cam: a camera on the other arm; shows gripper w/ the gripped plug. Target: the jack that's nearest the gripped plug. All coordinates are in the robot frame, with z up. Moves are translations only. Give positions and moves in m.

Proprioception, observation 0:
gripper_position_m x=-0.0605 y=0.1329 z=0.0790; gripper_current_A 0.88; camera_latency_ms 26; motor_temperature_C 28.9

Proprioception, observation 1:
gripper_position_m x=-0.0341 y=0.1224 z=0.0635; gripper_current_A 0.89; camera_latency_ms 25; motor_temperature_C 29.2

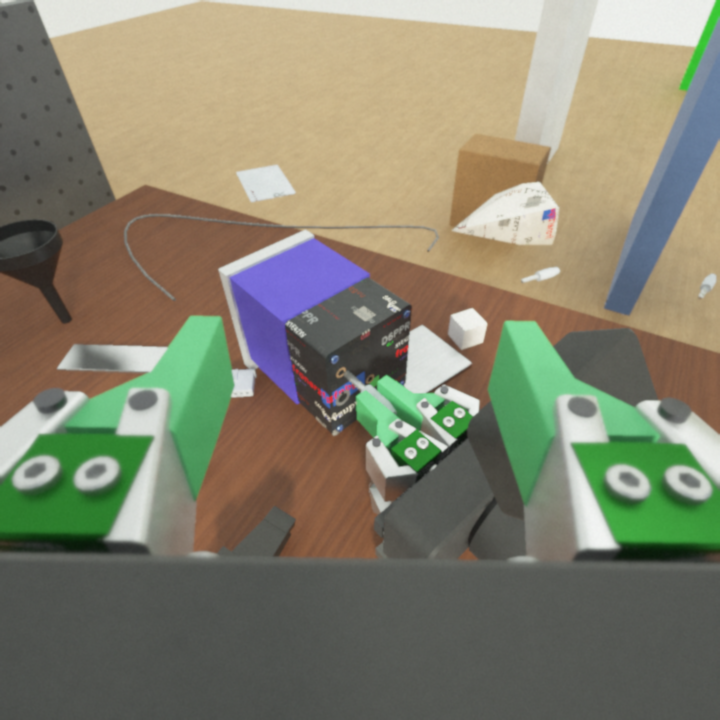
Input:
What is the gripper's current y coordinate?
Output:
0.1224 m
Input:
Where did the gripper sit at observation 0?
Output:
x=-0.0605 y=0.1329 z=0.0790
